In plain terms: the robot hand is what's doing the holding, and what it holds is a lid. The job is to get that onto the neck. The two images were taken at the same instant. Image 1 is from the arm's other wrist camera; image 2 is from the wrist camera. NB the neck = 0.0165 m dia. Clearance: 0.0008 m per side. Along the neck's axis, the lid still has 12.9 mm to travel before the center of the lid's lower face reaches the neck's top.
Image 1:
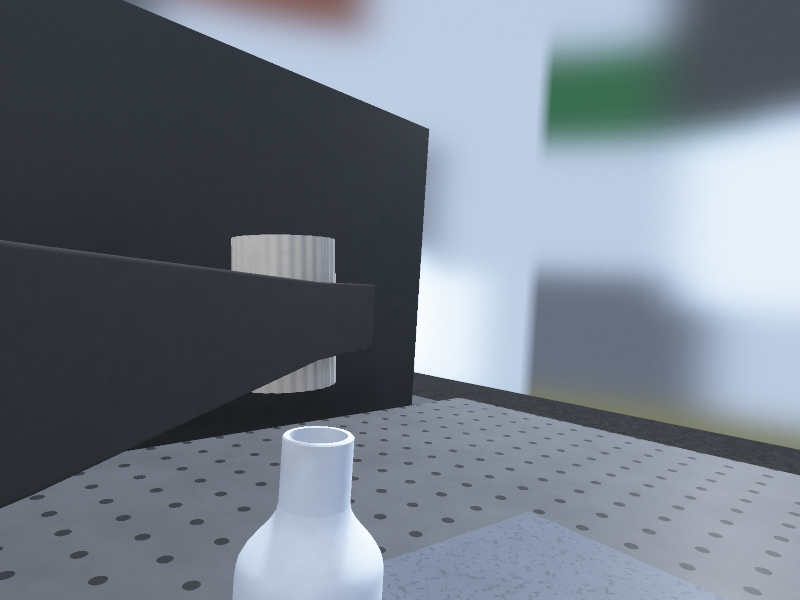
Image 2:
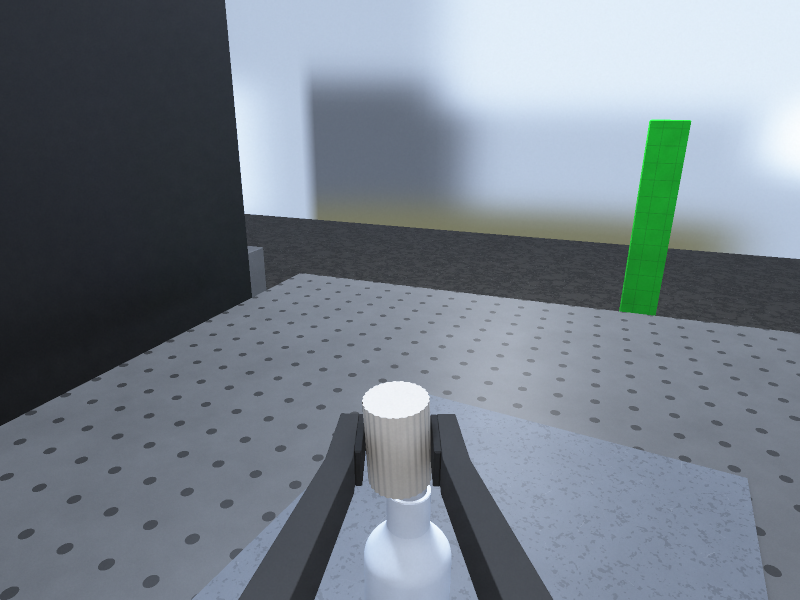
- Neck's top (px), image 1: (318, 435)
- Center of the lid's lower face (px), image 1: (285, 382)
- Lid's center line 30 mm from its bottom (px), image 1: (284, 244)
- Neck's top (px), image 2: (408, 488)
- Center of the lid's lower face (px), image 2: (400, 476)
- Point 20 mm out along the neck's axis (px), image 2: (409, 442)
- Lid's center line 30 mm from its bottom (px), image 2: (395, 401)
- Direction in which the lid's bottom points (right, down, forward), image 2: [0.04, 0.93, 0.38]
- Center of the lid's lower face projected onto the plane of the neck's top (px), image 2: (399, 506)
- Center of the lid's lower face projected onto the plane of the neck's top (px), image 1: (281, 442)

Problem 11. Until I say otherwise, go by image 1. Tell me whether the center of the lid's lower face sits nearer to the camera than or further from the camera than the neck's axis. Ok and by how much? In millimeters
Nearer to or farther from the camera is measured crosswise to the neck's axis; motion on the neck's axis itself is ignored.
Nearer, 6 mm

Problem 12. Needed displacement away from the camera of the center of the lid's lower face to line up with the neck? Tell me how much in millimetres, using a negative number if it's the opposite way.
6

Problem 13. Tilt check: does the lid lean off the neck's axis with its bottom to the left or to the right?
Right

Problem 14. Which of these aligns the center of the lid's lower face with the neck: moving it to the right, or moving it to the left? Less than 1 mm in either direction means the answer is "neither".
Right

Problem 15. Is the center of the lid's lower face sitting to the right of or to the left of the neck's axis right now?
Left
